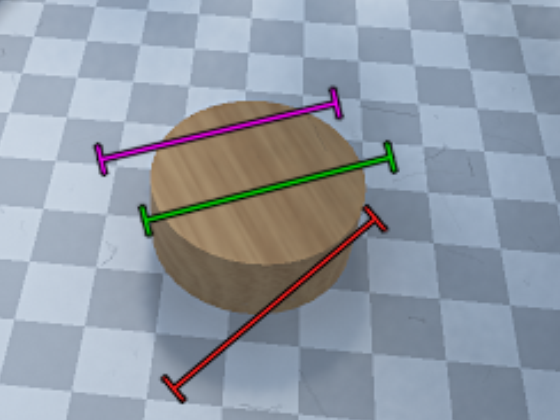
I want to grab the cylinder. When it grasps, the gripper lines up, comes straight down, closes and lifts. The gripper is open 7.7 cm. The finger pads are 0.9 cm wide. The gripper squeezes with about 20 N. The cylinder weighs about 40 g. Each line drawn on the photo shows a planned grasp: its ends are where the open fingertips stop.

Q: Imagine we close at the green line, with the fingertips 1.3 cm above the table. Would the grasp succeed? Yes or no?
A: Yes
